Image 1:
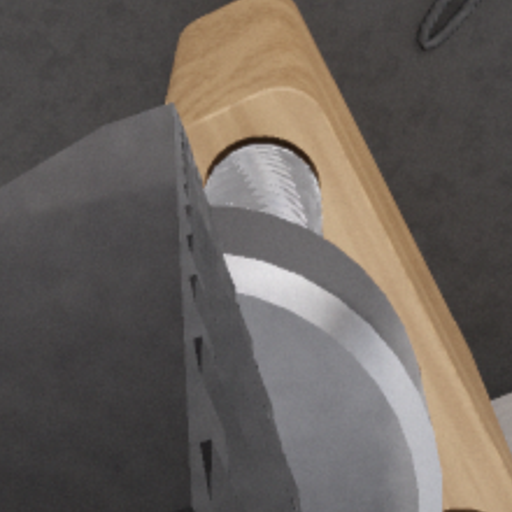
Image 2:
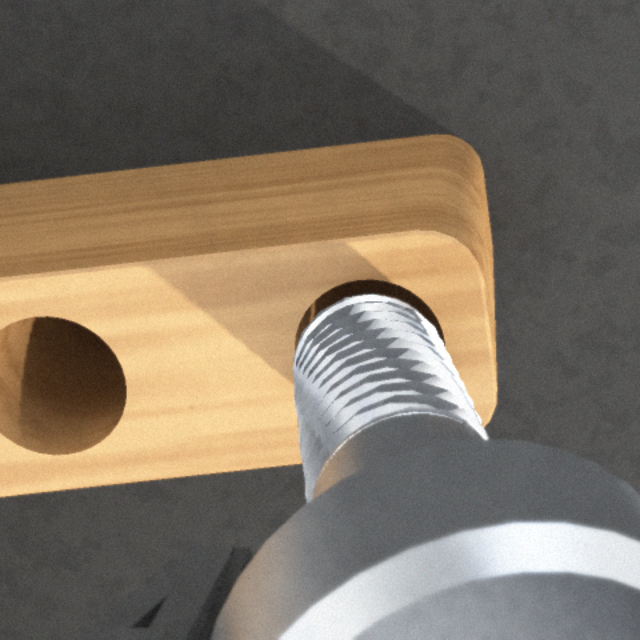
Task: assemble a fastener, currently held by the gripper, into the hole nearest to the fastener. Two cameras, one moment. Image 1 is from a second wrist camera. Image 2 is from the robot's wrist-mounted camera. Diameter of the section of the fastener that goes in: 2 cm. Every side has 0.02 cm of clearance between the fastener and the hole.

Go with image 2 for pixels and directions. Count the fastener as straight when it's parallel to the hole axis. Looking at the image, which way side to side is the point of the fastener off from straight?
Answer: Left
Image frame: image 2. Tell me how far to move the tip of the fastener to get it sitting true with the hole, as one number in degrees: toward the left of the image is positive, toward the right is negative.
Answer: -12°
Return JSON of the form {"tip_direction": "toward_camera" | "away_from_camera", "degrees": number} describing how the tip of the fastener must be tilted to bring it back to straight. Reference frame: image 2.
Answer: {"tip_direction": "toward_camera", "degrees": 5}
